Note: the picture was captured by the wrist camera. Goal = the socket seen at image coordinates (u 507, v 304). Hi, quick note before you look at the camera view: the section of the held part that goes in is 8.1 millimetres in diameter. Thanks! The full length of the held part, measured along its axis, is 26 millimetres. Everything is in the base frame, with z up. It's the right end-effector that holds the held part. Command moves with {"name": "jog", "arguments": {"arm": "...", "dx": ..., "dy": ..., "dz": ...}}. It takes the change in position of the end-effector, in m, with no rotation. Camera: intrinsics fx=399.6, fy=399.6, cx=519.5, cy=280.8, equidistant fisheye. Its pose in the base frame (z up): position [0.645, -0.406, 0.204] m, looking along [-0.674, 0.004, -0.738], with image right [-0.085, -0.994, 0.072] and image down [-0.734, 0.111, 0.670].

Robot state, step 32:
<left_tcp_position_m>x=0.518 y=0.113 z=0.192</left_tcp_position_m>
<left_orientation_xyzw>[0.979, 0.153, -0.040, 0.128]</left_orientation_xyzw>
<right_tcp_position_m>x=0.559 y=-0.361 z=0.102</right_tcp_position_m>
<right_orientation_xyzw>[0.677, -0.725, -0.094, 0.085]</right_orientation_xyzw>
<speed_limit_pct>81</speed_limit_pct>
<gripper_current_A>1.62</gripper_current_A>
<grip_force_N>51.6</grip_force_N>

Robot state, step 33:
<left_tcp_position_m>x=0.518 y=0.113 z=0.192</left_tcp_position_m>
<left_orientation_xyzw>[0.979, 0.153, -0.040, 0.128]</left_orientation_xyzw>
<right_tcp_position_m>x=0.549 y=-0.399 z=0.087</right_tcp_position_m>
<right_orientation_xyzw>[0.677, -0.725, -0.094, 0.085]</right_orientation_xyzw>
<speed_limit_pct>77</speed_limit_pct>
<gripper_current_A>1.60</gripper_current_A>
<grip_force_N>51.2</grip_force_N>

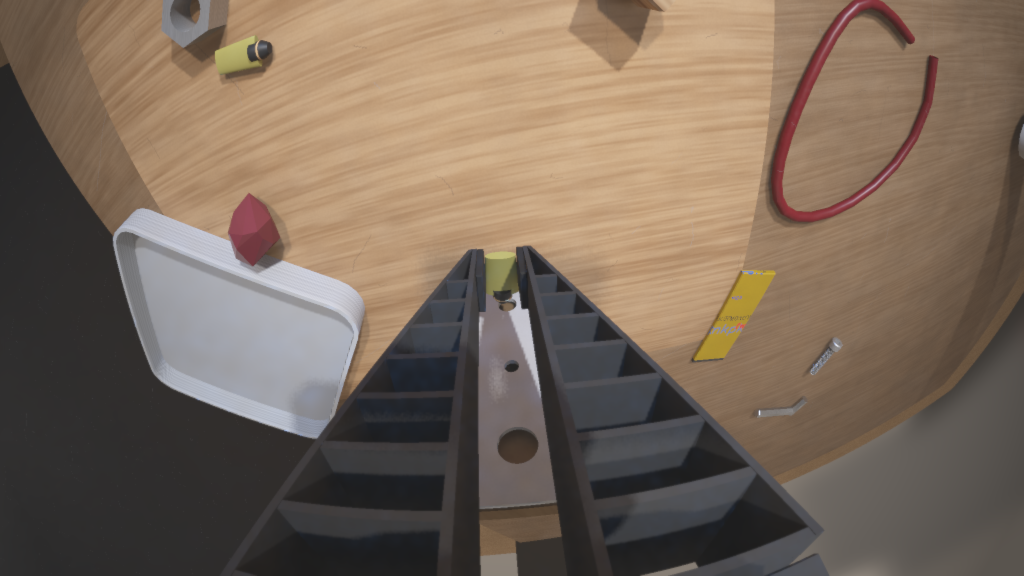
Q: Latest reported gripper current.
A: 1.60 A
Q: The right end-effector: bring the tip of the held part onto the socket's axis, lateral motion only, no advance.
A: {"name": "jog", "arguments": {"arm": "right", "dx": 0.000, "dy": 0.000, "dz": -0.021}}
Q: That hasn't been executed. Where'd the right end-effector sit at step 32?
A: x=0.559 y=-0.361 z=0.102
